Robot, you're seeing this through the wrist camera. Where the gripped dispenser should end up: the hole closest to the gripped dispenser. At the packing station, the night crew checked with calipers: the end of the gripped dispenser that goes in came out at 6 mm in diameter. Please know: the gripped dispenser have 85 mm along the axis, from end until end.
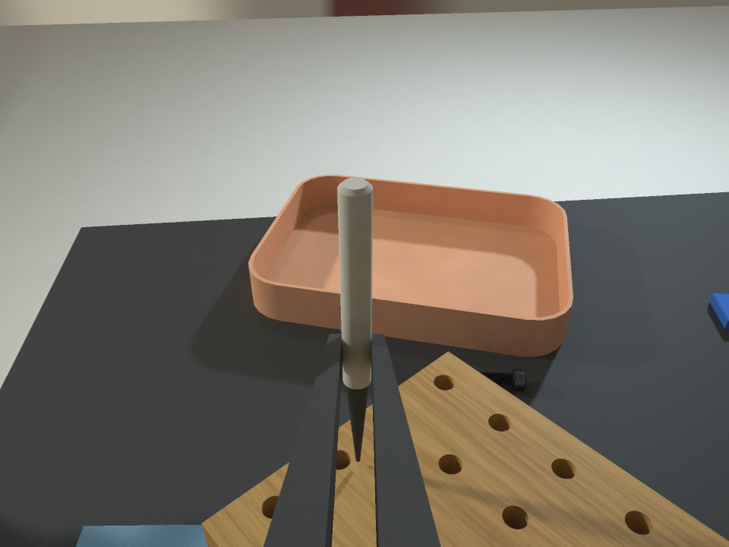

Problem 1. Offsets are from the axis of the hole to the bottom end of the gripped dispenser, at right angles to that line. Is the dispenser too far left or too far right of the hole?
right
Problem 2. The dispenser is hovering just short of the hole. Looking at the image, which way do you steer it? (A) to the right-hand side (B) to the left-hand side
B
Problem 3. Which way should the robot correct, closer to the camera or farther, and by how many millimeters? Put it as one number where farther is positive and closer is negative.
+1.5 mm
